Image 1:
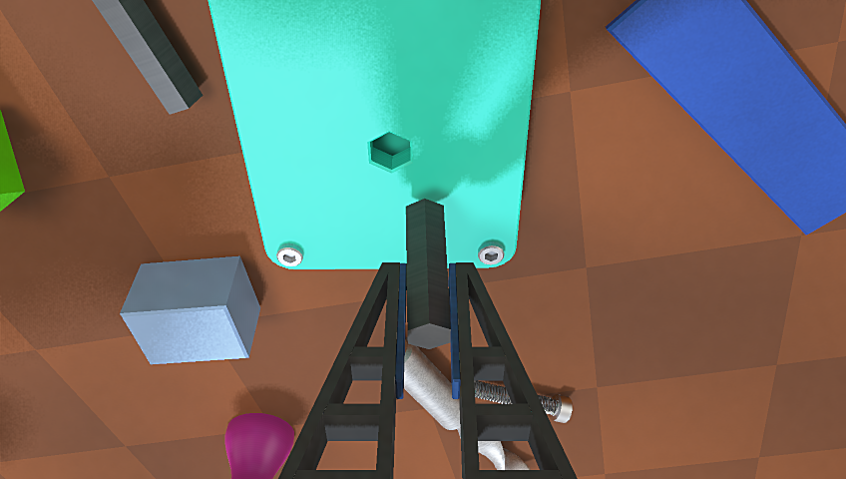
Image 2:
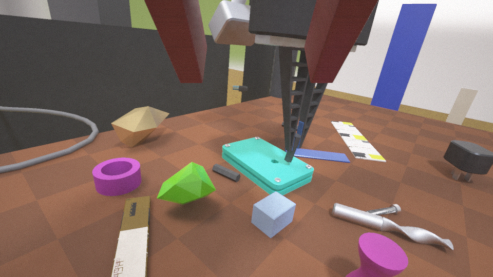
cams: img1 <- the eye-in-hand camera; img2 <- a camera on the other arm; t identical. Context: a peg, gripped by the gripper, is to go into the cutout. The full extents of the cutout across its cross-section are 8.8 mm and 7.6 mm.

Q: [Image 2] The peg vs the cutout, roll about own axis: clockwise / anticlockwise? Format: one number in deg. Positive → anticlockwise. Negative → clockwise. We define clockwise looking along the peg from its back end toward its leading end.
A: -1

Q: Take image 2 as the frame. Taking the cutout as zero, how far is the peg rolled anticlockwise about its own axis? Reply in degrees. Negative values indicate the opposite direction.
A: -1
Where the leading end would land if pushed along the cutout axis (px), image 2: (287, 164)
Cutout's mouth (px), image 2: (274, 161)
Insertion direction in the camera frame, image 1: [0.00, -0.67, 0.74]
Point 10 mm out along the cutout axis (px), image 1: (388, 184)
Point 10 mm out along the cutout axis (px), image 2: (276, 152)
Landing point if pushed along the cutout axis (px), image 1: (424, 196)
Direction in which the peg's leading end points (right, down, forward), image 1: [-0.03, -0.78, 0.63]
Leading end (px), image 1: (424, 212)

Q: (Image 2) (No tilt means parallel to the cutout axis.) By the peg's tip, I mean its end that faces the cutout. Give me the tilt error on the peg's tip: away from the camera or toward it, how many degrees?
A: Away from the camera, 4°

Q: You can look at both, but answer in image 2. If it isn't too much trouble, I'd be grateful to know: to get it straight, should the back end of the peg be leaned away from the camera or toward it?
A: Away

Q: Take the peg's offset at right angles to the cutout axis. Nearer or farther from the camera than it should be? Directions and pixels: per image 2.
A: nearer

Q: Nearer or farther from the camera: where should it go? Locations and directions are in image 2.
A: farther
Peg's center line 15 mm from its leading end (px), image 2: (292, 147)
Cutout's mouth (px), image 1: (390, 152)
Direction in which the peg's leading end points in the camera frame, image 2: [-0.21, 0.85, 0.48]
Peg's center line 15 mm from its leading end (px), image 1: (426, 274)
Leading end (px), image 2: (288, 160)

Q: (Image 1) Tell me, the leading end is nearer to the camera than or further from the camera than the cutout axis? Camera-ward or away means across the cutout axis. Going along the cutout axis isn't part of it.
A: Further

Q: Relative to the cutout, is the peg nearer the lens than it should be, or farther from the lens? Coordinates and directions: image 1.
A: Farther
